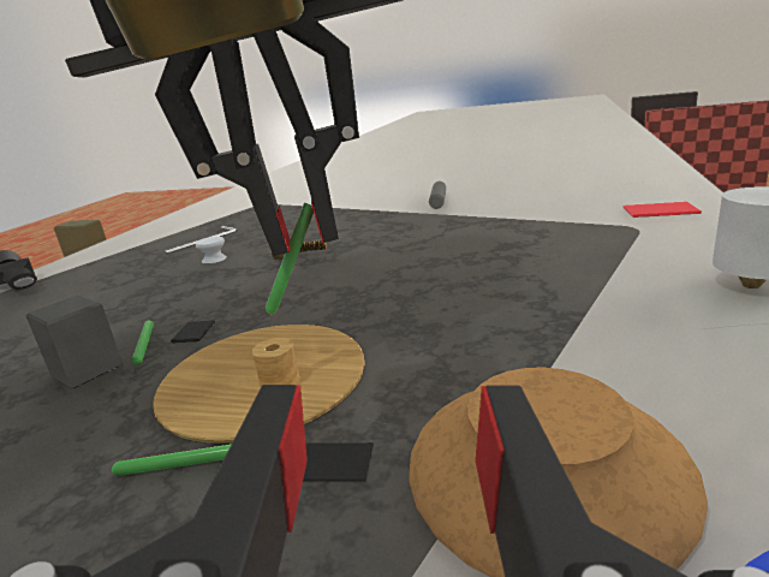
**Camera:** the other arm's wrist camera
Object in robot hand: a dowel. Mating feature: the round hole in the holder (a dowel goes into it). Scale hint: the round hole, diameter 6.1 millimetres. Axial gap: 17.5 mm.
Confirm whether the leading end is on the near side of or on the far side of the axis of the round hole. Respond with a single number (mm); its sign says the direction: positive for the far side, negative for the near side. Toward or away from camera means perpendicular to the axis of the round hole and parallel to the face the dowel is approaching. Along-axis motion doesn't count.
-3

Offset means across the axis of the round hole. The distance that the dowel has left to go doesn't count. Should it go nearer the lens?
No

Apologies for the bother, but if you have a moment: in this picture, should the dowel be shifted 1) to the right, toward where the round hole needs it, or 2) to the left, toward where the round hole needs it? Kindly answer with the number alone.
2

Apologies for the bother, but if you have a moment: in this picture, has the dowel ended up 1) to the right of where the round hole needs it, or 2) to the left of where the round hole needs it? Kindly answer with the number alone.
1

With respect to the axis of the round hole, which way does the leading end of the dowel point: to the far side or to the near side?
near side

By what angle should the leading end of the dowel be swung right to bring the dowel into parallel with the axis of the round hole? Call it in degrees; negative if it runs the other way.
31

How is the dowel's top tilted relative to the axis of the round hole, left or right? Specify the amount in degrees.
right, 31 degrees

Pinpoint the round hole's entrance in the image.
(272, 347)

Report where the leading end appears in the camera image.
(269, 313)

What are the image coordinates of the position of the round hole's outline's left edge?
(265, 349)

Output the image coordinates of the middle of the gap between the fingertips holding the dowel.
(306, 242)

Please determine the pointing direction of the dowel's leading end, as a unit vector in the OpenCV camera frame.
[-0.36, 0.93, 0.07]

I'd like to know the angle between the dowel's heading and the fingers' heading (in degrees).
38 degrees

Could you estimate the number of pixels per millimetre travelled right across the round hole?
2.3

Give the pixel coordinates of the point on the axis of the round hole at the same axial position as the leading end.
(264, 311)
